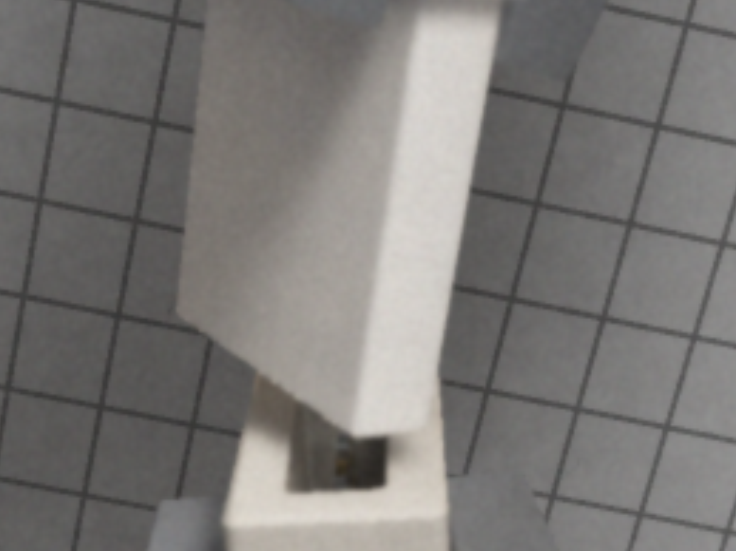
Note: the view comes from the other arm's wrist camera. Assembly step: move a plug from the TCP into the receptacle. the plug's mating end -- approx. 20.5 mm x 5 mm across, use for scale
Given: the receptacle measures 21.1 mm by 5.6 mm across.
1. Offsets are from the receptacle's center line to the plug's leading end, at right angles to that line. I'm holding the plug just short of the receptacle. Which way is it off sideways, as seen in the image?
Left.
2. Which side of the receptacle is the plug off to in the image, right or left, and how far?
Left, 3 mm
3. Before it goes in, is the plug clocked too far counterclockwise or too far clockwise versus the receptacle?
counterclockwise
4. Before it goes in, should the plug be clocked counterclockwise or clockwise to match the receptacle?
clockwise
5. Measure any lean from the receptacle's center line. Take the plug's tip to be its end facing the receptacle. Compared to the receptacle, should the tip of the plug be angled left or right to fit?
Right.
